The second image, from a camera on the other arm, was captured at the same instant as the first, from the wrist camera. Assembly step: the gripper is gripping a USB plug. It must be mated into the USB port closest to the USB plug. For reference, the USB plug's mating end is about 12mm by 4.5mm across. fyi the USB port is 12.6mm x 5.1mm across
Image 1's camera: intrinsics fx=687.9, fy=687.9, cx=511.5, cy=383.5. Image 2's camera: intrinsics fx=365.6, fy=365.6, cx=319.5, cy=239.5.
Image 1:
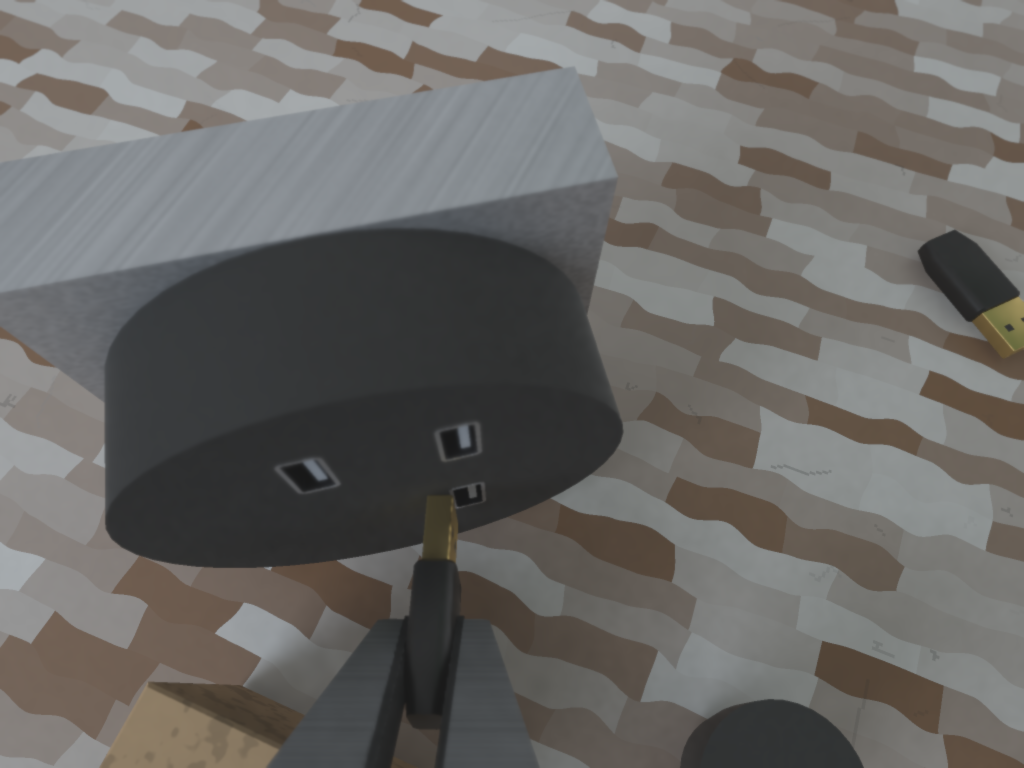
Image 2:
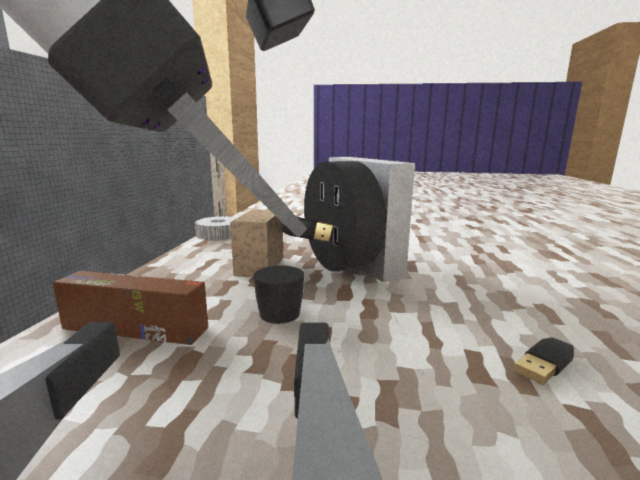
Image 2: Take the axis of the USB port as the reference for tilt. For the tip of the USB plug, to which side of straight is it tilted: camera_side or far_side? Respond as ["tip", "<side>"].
["tip", "camera_side"]

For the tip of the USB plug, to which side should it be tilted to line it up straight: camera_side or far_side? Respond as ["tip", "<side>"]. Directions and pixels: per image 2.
["tip", "far_side"]

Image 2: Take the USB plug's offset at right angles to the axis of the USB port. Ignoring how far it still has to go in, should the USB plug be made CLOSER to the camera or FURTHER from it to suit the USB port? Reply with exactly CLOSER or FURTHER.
CLOSER

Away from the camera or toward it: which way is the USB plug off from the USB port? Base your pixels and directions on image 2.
away

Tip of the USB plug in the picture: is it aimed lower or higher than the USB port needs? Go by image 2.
lower

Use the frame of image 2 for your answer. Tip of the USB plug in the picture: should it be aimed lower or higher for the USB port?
higher

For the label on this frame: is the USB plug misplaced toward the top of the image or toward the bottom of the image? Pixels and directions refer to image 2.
Top

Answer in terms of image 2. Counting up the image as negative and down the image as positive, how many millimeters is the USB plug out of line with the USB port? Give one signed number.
-3 mm

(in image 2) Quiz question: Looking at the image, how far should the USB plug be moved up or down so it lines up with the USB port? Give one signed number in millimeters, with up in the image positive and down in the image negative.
-3 mm
